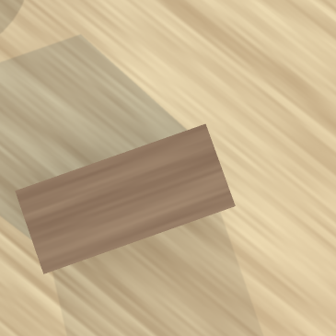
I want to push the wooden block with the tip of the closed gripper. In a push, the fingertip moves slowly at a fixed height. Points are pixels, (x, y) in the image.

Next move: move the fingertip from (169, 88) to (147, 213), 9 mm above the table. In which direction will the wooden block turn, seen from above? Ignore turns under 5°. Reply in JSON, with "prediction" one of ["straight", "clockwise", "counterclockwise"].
{"prediction": "clockwise"}
